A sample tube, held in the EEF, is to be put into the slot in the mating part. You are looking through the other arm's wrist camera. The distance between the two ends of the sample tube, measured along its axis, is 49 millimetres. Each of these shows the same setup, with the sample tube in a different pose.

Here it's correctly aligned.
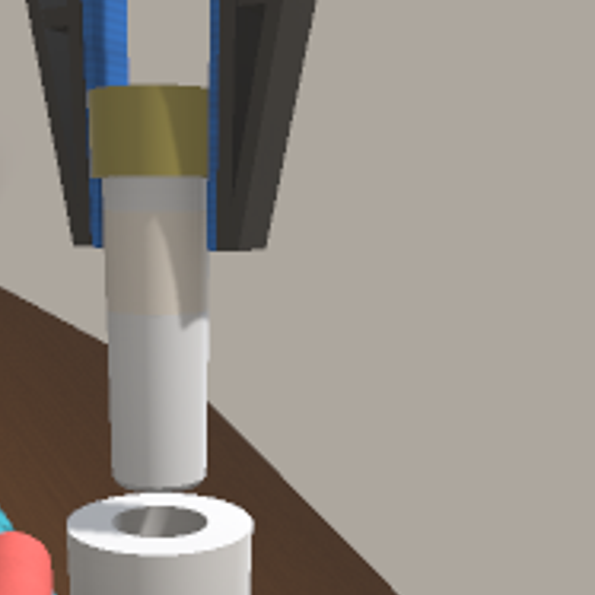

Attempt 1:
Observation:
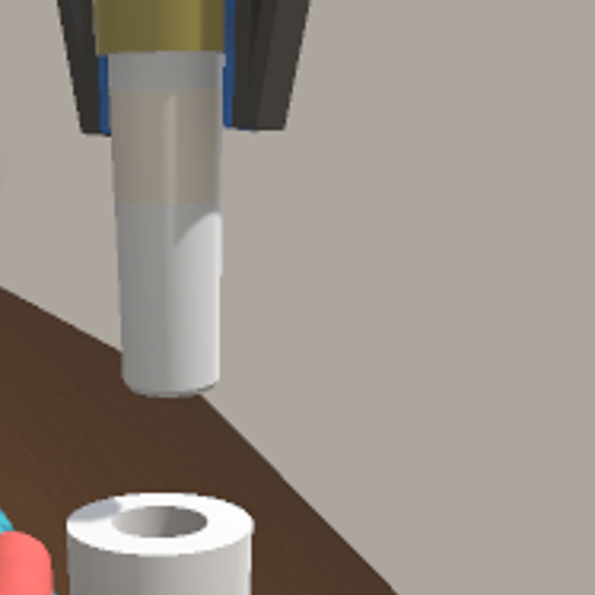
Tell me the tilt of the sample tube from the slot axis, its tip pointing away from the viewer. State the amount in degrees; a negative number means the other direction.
+5

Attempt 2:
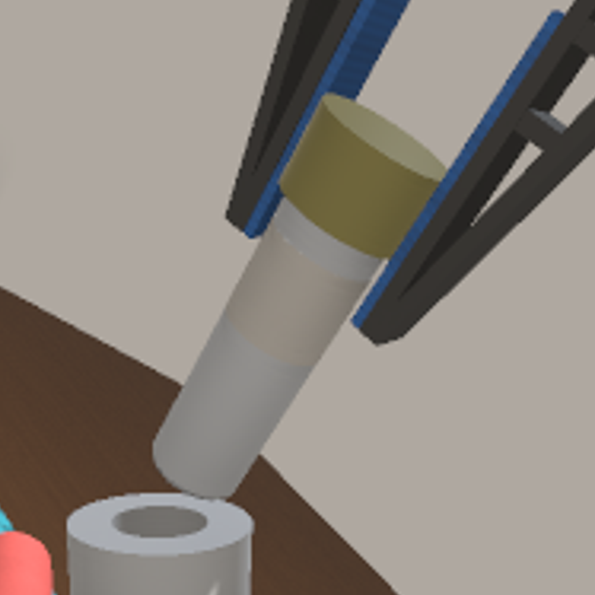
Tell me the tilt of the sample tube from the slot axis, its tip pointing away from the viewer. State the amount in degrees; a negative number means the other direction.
+20
